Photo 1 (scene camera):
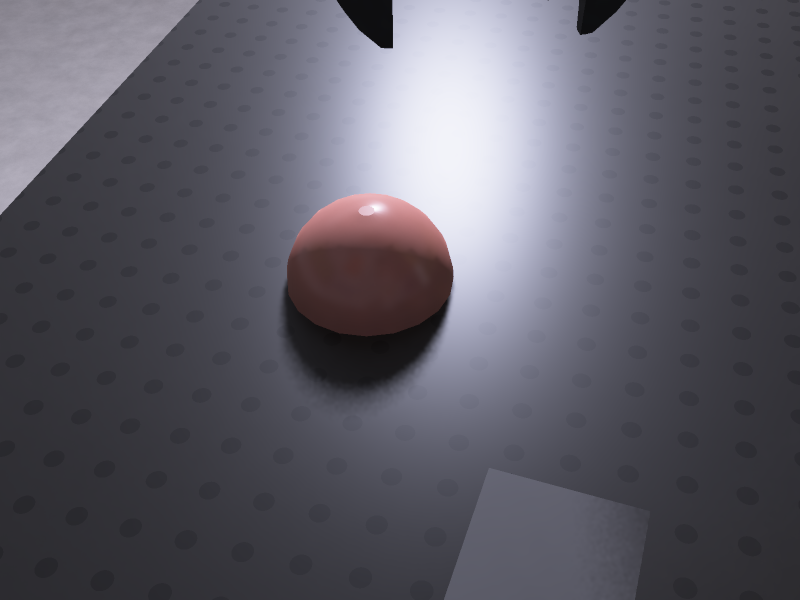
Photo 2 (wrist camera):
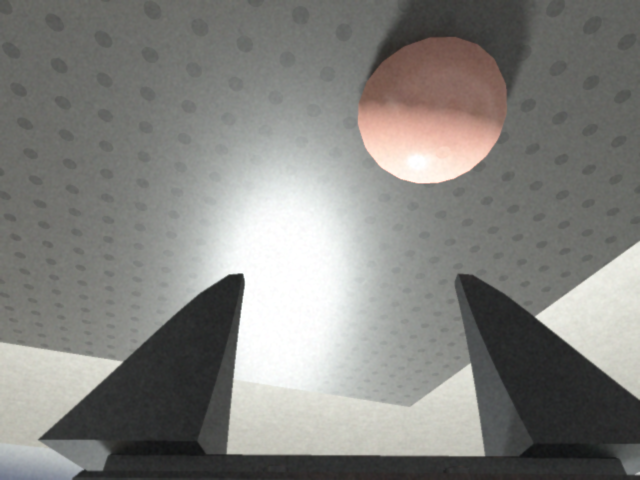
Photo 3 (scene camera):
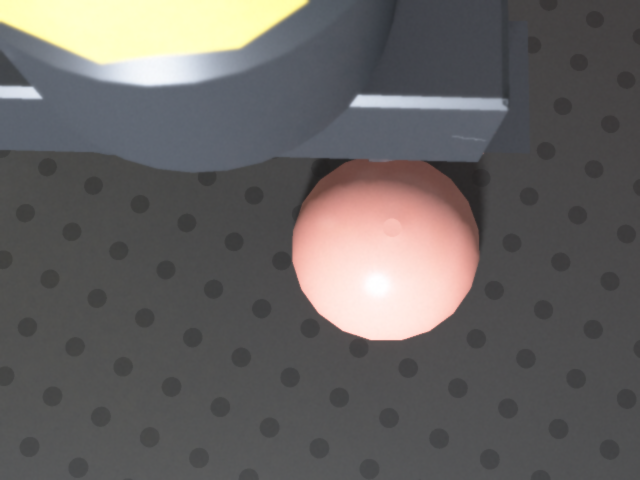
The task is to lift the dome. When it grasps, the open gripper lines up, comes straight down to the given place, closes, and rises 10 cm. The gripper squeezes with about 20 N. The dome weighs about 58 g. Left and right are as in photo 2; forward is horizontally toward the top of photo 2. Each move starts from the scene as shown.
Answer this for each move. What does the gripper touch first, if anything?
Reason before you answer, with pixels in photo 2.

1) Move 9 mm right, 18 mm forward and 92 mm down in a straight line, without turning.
Path of the gripper's tip: (349, 277) to (362, 85)
Height above the table: 110 mm to 18 mm
After 81 mm, a finger hits the dome at (443, 110).
Answer: The dome

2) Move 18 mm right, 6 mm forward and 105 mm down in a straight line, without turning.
Path of the gripper's tip: (349, 277) to (379, 97)
Height above the table: 110 mm to 5 mm
After 77 mm, a finger hits the dome at (449, 138).
Answer: The dome
